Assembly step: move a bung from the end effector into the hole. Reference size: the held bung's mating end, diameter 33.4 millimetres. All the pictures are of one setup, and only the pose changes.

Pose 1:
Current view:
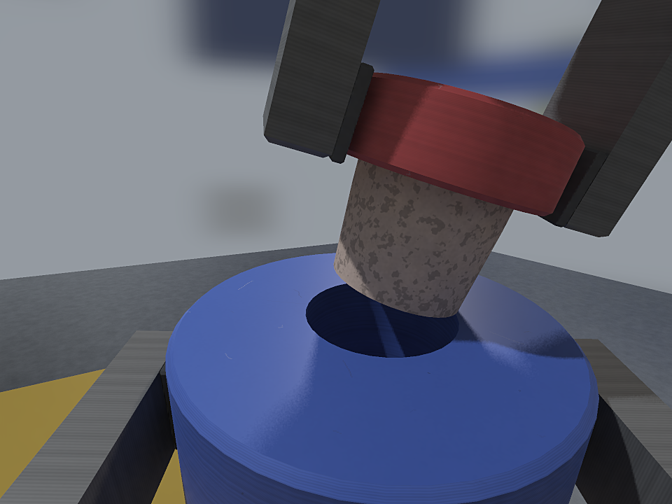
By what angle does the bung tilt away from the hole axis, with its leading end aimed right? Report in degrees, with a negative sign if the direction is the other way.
-15

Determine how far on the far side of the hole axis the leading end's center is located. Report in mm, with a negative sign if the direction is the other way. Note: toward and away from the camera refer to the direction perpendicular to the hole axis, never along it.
+5.5

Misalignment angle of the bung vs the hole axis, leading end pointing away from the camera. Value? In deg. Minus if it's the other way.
-5

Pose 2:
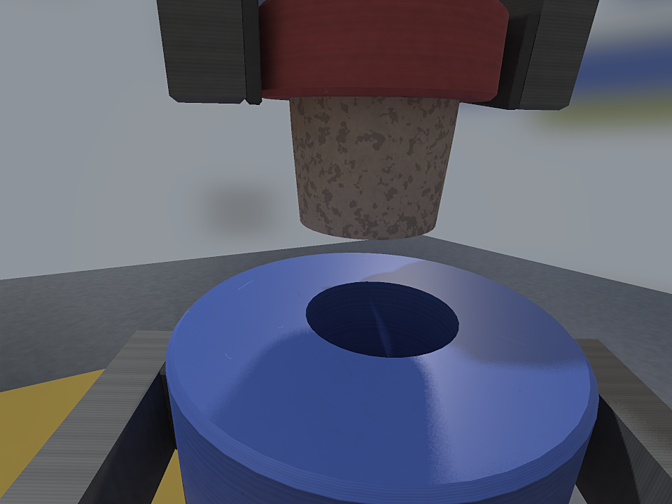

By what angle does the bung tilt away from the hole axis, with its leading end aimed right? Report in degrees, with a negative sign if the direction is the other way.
0

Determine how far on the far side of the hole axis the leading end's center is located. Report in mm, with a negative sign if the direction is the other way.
+6.8

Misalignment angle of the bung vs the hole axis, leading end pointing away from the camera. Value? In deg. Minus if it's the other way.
0

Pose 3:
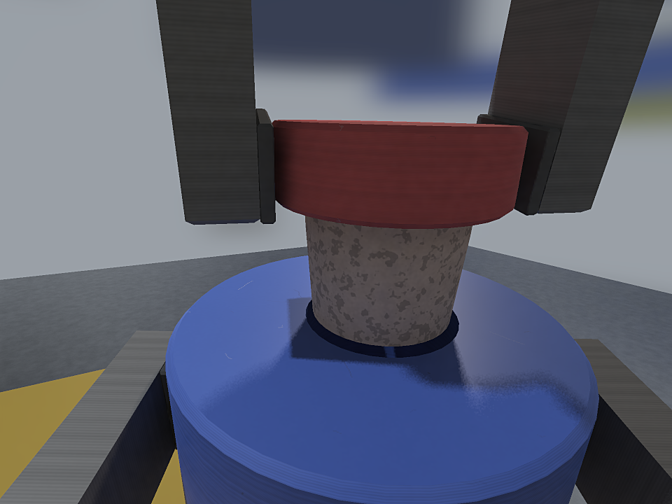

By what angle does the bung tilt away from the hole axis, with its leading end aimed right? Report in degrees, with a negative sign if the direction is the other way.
0

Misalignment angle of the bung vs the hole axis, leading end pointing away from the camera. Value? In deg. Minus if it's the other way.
0

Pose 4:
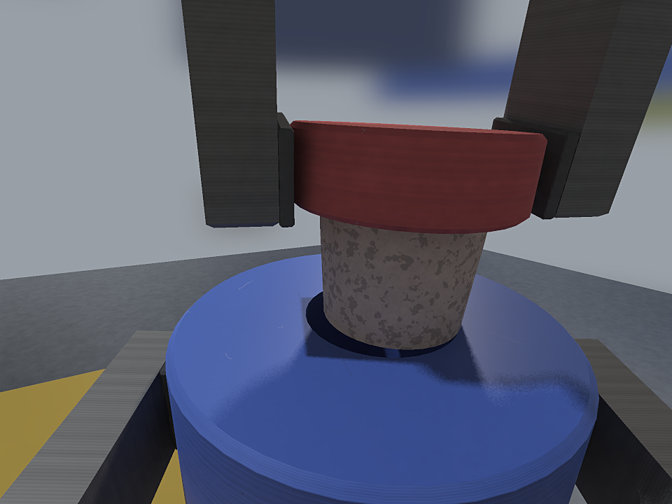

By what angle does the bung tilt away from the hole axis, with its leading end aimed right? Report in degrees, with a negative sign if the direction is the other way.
-1

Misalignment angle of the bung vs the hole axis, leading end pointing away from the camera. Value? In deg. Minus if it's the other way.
0

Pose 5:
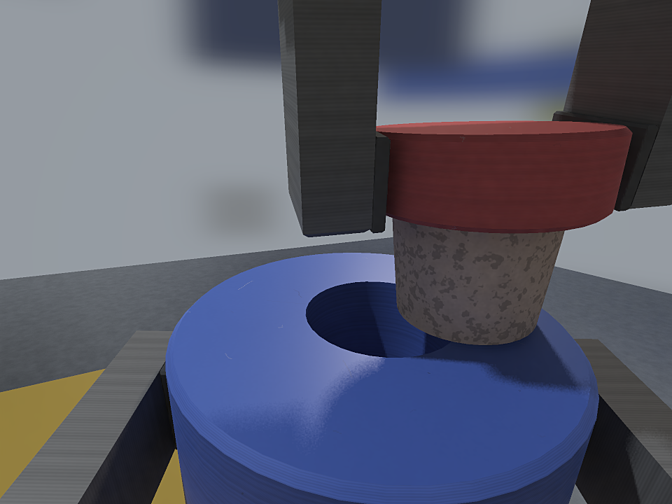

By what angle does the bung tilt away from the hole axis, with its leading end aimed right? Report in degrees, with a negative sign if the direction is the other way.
+2

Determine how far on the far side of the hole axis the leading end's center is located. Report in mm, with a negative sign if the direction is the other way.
+7.0

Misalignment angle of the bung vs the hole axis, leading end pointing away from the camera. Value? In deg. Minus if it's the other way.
+2
